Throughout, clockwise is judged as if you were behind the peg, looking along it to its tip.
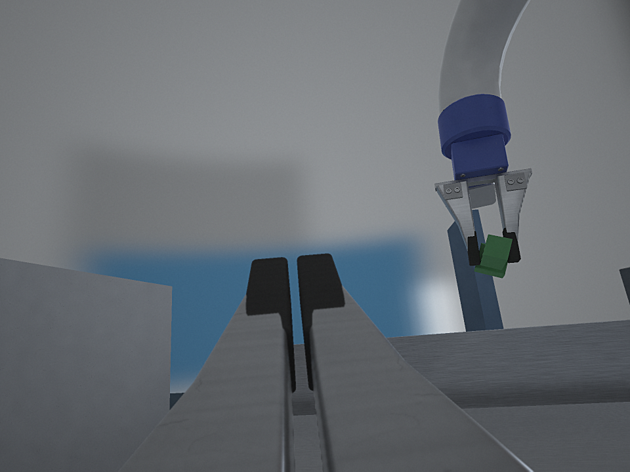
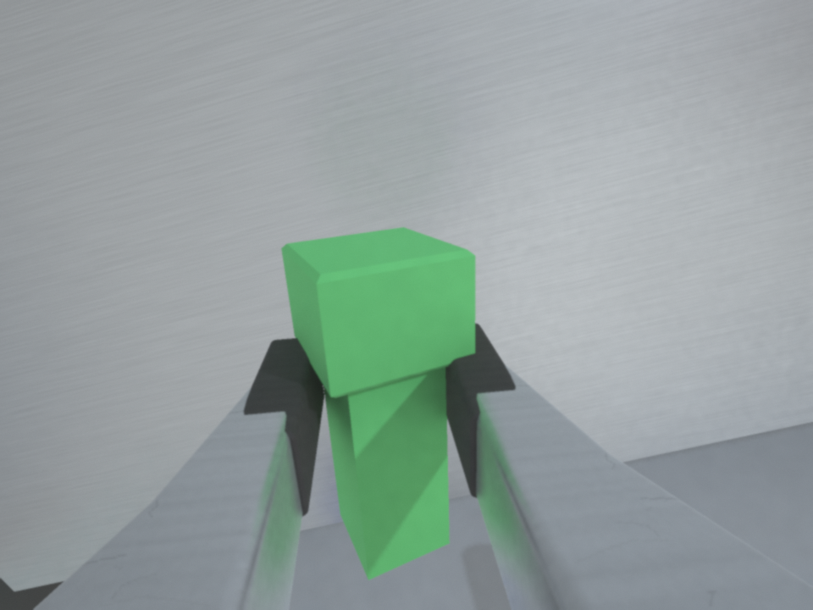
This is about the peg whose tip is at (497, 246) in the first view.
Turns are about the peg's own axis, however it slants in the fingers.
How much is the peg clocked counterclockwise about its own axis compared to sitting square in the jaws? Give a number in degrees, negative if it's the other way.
20
